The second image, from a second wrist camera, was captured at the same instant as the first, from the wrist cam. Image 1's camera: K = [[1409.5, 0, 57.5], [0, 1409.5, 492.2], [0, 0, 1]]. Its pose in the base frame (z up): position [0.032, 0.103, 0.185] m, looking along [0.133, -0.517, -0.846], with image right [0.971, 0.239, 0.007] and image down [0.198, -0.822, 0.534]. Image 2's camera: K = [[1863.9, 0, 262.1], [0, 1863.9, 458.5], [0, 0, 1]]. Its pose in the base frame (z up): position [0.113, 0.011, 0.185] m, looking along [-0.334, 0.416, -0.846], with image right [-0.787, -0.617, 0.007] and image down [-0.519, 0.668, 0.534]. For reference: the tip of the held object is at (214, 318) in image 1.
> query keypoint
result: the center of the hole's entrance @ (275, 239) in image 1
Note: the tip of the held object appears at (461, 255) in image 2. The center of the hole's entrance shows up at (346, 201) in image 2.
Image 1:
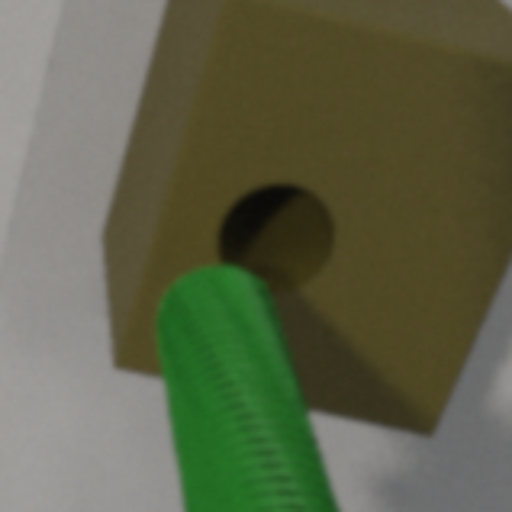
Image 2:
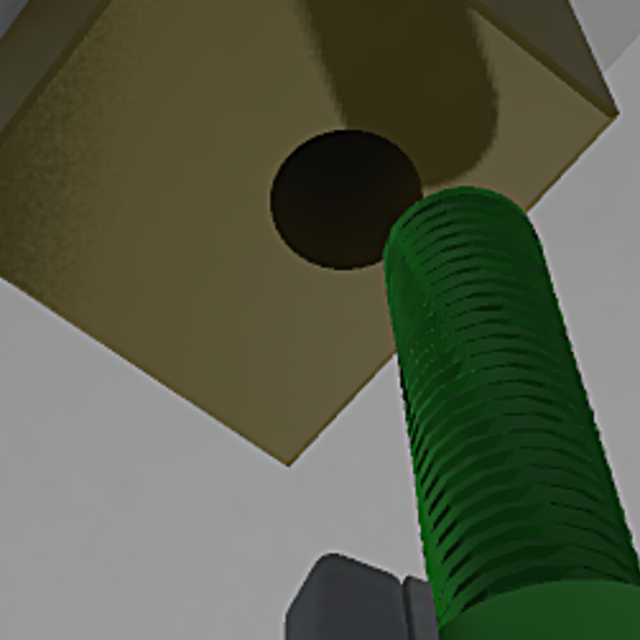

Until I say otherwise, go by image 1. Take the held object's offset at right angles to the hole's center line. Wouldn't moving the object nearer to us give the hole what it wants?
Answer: Yes

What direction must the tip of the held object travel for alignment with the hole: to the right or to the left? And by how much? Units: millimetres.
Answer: Right, 8 mm

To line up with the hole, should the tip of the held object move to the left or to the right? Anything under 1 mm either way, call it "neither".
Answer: Right

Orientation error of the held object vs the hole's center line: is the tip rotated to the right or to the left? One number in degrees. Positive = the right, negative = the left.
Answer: 0
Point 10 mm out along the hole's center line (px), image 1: (290, 279)
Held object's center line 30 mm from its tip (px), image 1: (252, 478)
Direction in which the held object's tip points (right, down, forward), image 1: [-0.01, -0.53, 0.85]
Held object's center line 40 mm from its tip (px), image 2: (530, 565)
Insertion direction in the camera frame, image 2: [-0.01, -0.53, 0.85]
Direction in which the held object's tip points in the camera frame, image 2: [-0.01, -0.53, 0.85]
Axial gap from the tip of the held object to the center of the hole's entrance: 11 mm
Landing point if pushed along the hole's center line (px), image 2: (448, 195)
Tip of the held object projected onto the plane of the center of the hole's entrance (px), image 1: (204, 274)
